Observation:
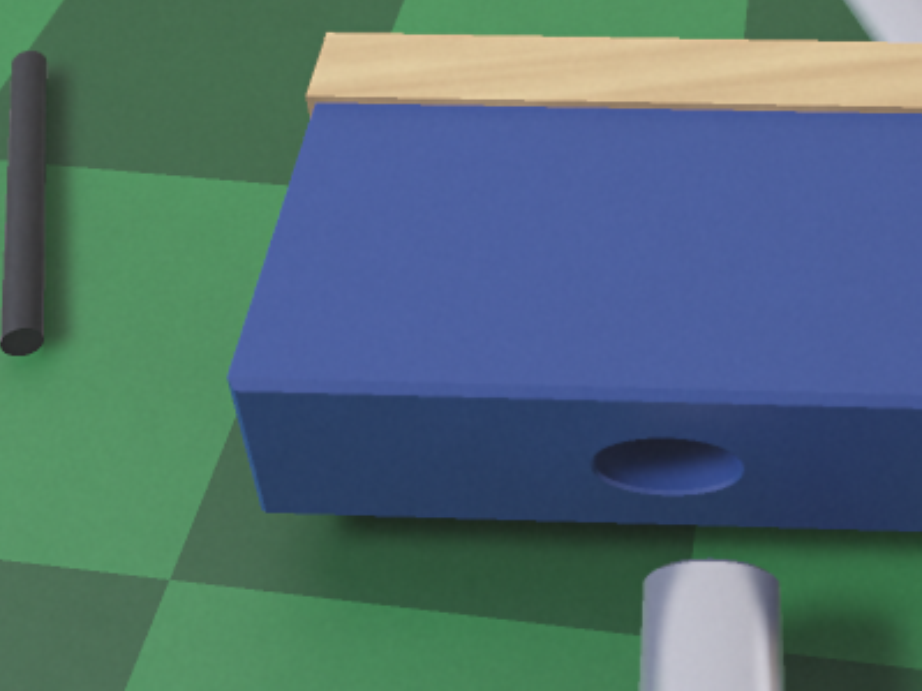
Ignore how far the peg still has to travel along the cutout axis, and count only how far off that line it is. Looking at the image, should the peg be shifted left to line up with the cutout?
Yes

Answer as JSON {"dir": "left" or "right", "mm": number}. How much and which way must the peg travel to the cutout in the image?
{"dir": "left", "mm": 4.0}

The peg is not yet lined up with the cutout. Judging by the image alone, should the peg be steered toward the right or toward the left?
Toward the left

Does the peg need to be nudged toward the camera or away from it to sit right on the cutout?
Toward it

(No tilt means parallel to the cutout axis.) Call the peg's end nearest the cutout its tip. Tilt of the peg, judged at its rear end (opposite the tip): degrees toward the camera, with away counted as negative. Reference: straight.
4°
